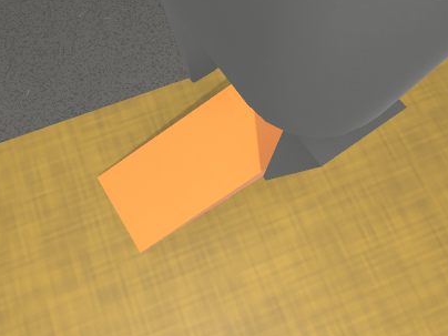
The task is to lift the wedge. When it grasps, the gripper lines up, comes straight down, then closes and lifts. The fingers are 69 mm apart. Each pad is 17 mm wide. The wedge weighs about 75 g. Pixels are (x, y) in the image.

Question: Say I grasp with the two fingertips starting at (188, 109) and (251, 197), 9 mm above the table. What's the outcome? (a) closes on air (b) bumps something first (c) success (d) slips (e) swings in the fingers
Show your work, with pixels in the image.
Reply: Way in: clear.
The fingers overlap it by 9 mm from their tips.
Width at the pads: 54 mm
Once gripped, the pads press on it head-on.
Weight: about 75 g
Center of mass: (215, 152), 2 mm horizontally from the middle of where it's gripped
The pads can hold that.
Answer: c
